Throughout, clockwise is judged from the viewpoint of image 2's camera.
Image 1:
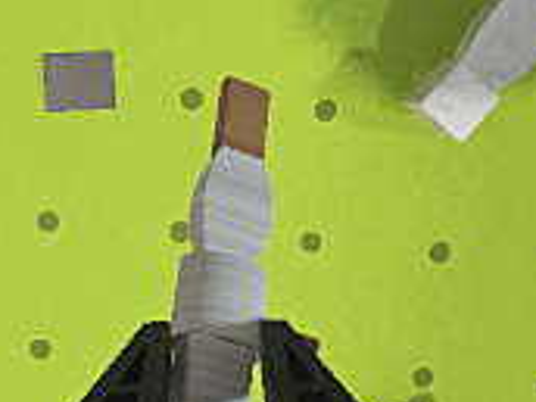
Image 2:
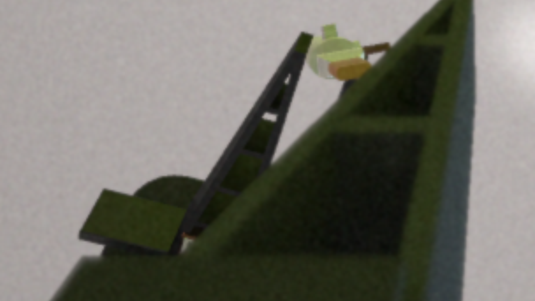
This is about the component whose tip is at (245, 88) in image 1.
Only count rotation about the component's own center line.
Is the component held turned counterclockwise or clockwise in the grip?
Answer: Counterclockwise

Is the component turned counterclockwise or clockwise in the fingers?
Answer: Counterclockwise
